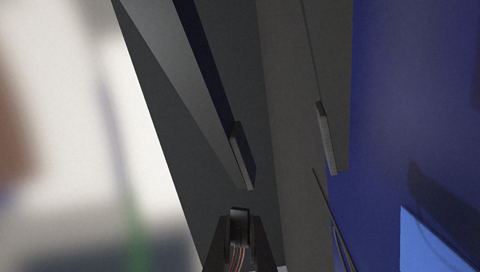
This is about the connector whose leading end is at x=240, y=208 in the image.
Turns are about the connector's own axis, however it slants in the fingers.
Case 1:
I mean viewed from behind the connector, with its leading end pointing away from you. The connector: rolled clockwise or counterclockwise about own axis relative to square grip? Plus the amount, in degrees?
counterclockwise, 18 degrees
